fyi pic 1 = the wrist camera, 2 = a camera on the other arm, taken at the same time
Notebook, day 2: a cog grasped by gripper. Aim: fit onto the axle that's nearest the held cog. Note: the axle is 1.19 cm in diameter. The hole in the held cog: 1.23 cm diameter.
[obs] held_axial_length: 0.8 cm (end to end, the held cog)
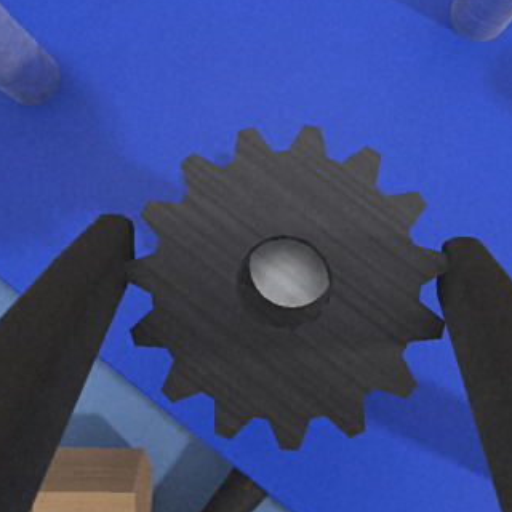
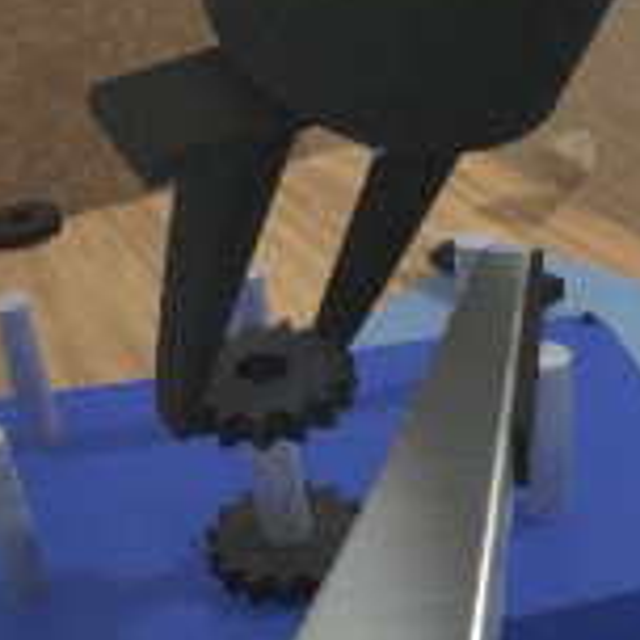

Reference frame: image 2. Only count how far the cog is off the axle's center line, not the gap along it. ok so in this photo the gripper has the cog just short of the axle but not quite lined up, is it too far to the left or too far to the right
too far to the right

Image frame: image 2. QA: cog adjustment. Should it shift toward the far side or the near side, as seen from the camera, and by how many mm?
Far side, 2.8 mm
